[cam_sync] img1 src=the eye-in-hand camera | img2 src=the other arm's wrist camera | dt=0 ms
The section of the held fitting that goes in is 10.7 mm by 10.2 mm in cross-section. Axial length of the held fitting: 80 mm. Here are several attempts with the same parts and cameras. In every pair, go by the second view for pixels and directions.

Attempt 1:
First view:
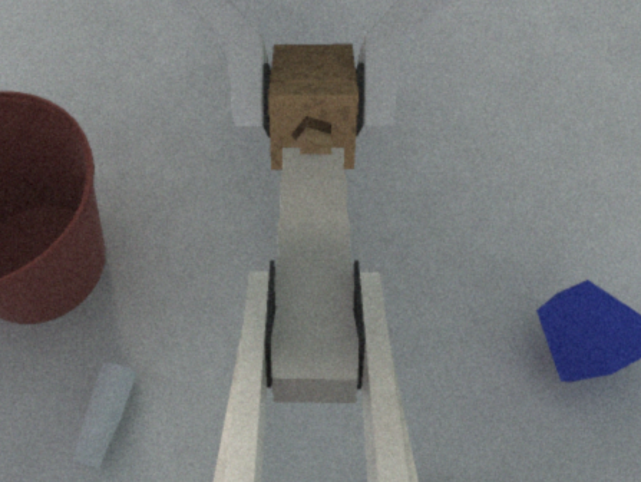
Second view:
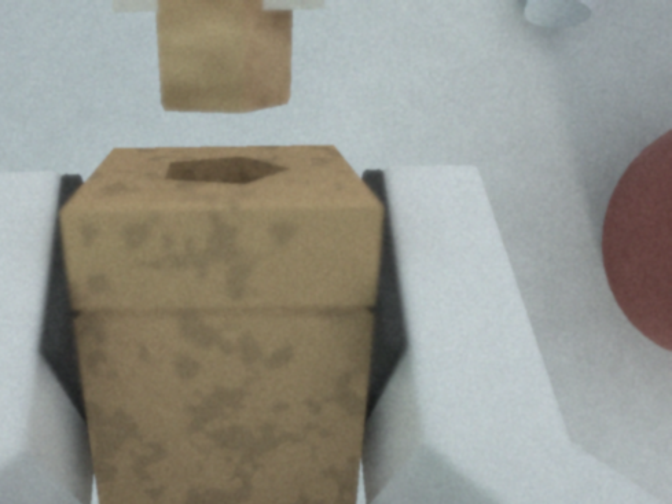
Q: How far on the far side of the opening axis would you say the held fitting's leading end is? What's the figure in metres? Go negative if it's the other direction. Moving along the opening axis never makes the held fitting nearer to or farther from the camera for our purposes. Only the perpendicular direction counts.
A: 0.0000
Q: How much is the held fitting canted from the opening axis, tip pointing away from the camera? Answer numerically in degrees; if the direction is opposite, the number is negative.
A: 0.0
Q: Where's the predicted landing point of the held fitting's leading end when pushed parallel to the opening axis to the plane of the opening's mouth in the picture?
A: (222, 169)
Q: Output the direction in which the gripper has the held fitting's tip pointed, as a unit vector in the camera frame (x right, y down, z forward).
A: [0.01, 0.90, 0.44]

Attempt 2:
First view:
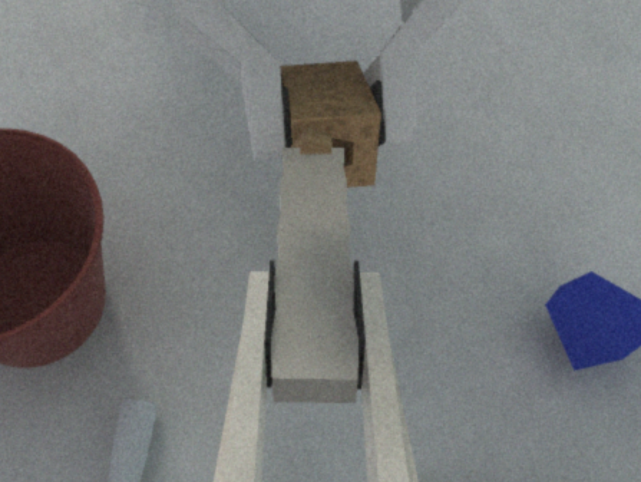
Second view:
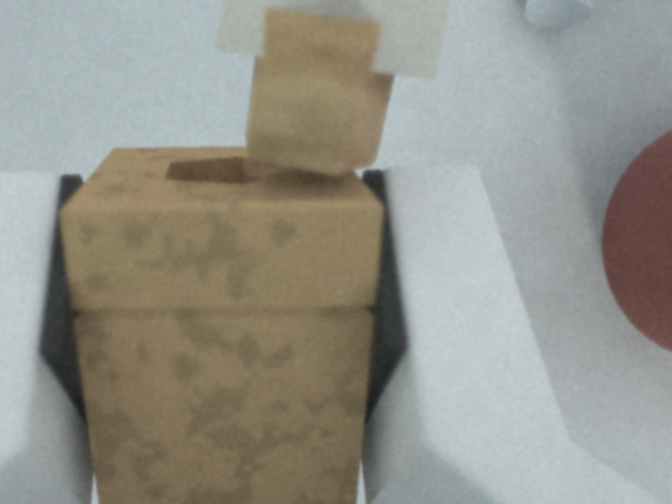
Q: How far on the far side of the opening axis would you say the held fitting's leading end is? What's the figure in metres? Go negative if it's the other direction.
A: -0.0043
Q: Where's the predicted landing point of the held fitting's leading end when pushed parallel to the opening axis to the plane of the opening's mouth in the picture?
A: (302, 181)
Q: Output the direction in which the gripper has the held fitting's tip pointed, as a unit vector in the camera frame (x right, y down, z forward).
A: [-0.12, 0.89, 0.44]

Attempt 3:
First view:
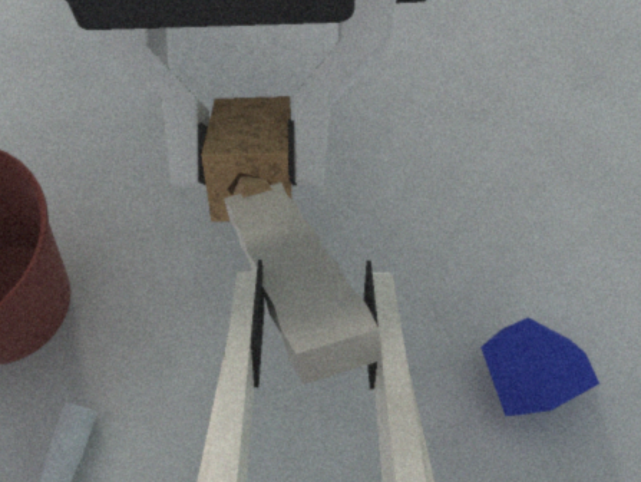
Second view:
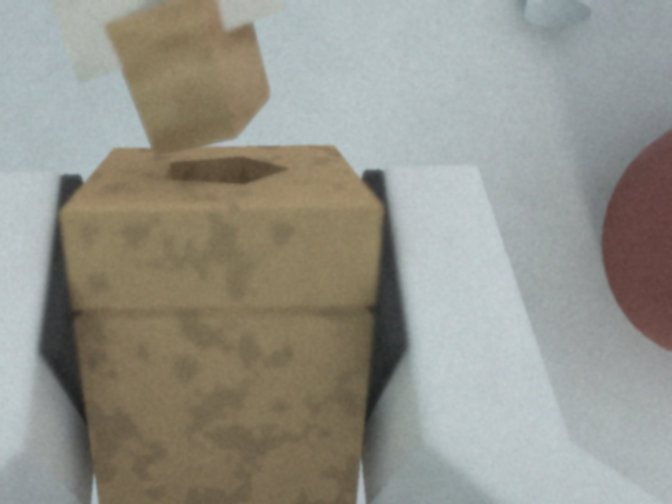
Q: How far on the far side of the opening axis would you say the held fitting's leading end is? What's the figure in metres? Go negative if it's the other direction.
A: -0.0015
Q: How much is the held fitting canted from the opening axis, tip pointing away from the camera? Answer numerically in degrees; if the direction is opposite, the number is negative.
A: 13.7
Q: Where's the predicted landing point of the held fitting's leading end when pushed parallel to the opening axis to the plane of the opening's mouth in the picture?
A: (207, 173)
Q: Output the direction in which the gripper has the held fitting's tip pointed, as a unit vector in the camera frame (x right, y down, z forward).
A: [0.28, 0.73, 0.62]

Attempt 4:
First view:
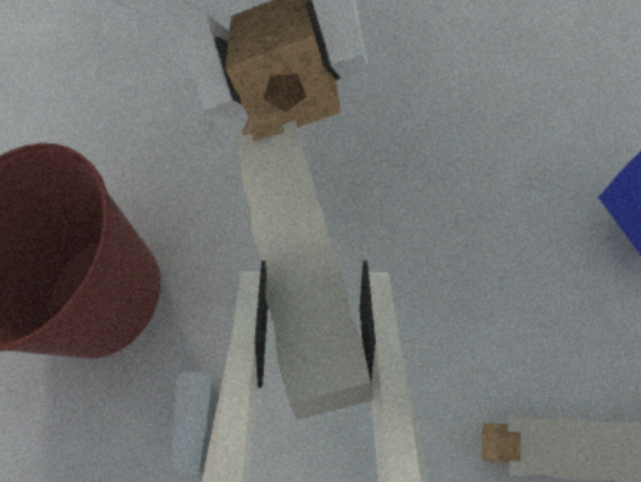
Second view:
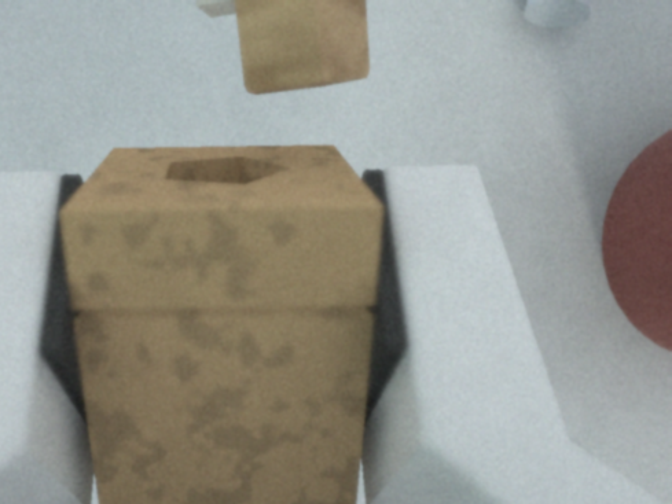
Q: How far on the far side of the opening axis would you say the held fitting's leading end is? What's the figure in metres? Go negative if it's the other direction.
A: 0.0033
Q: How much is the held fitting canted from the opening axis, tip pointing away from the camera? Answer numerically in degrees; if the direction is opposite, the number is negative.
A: -8.4
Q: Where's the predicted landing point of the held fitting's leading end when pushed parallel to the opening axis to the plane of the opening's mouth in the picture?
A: (300, 161)
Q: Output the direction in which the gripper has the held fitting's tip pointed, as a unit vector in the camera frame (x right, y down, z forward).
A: [0.12, 0.95, 0.30]

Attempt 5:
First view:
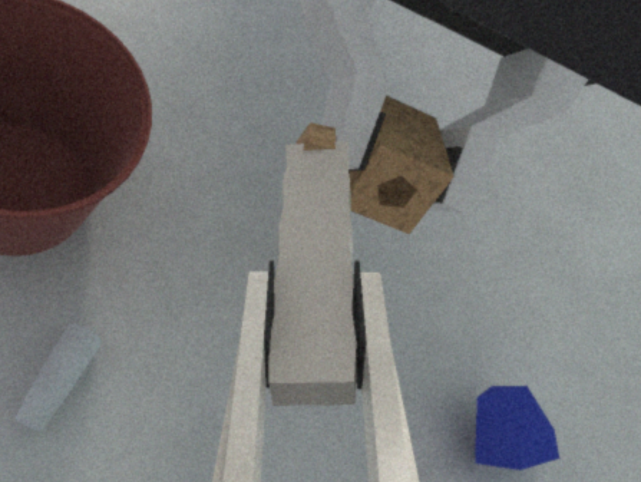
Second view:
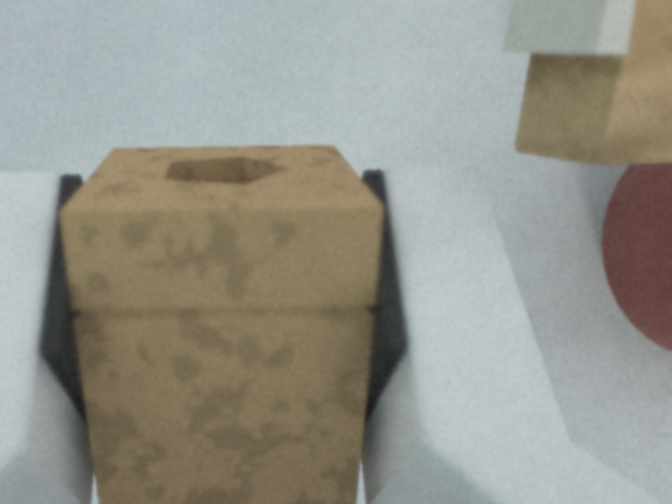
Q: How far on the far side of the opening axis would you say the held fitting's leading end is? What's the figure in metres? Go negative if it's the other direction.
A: 0.0000
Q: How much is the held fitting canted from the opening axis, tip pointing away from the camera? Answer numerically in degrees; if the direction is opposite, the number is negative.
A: -1.9
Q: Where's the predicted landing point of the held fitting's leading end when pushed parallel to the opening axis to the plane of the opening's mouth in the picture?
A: (584, 183)
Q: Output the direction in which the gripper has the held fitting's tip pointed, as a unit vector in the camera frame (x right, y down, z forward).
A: [0.00, 0.91, 0.41]

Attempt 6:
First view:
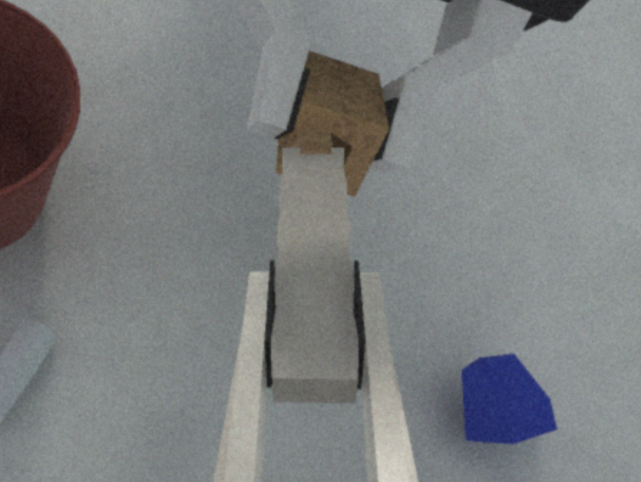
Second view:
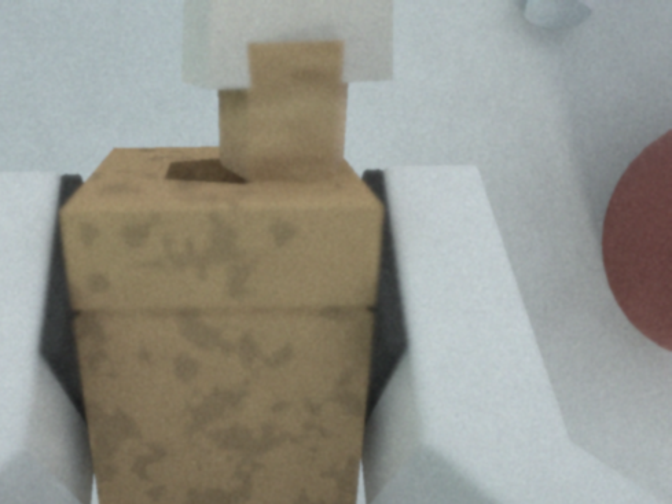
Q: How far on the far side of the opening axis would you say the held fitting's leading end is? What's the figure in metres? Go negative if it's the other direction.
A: -0.0005
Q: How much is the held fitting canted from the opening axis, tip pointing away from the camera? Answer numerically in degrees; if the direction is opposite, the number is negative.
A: 0.0
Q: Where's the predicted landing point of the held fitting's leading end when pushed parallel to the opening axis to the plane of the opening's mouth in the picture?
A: (283, 170)
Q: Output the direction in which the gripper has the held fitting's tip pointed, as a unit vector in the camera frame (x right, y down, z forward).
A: [0.01, 0.90, 0.44]
